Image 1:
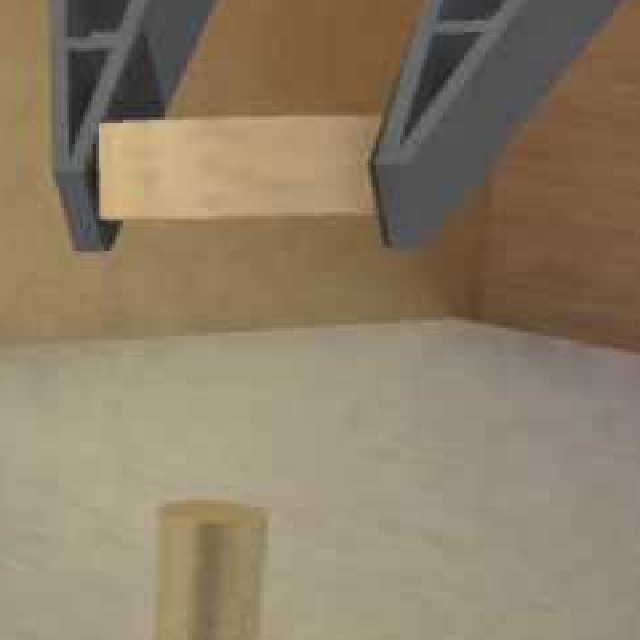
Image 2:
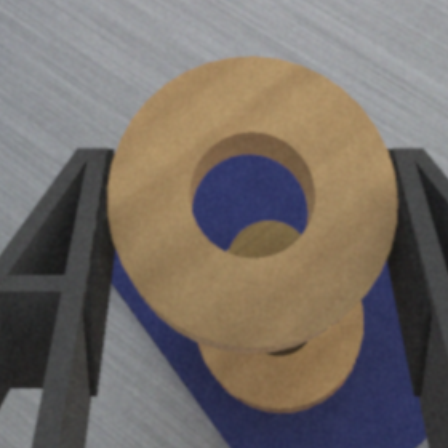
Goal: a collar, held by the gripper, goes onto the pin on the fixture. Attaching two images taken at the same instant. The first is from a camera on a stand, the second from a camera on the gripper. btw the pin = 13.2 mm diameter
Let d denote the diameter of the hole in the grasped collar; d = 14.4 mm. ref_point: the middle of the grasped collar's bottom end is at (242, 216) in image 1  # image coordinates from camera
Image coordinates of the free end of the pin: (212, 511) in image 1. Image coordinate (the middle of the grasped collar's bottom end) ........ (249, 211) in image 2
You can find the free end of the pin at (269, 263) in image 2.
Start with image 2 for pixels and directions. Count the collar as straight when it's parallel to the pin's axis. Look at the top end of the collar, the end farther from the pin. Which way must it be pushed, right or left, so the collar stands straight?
Left
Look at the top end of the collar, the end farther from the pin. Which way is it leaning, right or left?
Right
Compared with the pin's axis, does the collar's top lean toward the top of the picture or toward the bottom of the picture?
down
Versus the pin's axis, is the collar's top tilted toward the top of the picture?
no
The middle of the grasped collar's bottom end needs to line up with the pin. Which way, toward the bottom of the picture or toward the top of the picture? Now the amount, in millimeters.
up, 0.9 mm
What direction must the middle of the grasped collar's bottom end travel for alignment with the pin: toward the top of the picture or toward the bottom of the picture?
up
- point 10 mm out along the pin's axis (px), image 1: (217, 427)
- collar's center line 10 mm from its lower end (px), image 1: (242, 127)
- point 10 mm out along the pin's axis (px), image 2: (266, 249)
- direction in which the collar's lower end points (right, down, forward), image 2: [0.00, 0.40, 0.92]
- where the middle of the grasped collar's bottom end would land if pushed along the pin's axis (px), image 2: (261, 269)
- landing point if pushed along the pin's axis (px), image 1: (224, 510)
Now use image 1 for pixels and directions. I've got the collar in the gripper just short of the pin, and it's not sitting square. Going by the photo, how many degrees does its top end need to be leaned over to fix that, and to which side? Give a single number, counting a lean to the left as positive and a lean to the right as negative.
-3°
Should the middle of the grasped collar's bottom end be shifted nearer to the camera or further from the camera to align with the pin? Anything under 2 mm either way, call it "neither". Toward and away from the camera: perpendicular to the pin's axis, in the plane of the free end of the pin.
neither
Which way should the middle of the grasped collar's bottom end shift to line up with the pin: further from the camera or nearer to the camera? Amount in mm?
nearer, 0.5 mm
